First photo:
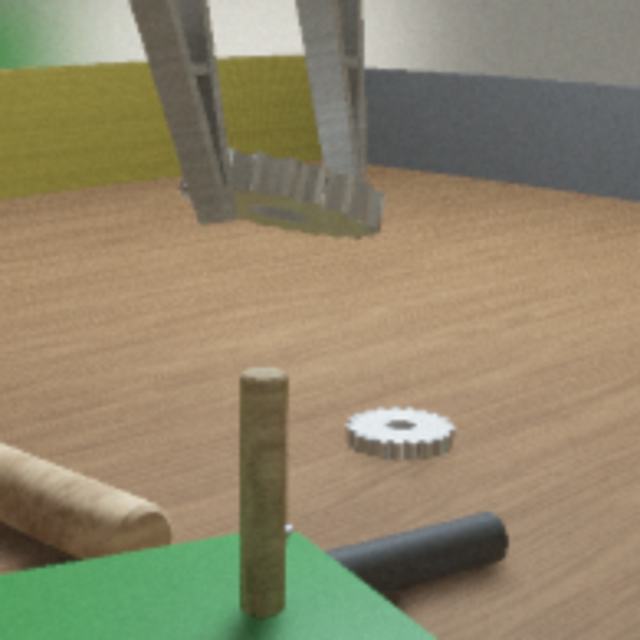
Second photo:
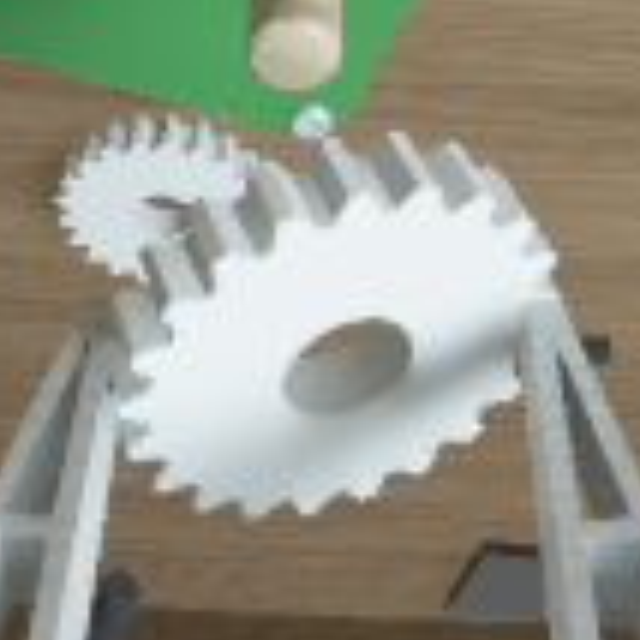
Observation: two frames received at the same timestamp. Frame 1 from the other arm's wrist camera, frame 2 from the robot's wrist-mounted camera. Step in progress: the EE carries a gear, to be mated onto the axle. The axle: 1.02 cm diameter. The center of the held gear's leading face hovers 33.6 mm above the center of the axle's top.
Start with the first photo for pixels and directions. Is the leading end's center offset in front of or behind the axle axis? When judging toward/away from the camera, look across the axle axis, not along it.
behind

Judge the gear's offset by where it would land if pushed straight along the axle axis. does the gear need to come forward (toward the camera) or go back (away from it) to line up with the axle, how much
forward, 1.9 mm

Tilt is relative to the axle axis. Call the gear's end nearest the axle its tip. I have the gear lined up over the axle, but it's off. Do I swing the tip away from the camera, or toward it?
Away from the camera.

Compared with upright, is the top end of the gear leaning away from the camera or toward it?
away
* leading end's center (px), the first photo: (278, 213)
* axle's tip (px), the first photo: (264, 372)
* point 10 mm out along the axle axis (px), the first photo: (264, 326)
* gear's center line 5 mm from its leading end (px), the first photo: (283, 190)
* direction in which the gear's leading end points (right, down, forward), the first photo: [-0.21, 0.98, 0.00]
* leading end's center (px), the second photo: (318, 311)
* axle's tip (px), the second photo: (291, 60)
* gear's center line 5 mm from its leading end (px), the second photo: (338, 349)
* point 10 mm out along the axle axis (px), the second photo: (288, 125)
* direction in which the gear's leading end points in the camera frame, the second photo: [-0.37, -0.53, 0.76]
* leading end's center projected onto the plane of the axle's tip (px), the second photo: (324, 67)
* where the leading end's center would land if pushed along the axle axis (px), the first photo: (278, 370)

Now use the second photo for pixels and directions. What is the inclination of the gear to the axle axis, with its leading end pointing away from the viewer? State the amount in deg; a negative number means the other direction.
5

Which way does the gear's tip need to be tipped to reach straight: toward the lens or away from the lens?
Toward the lens, by 5°.
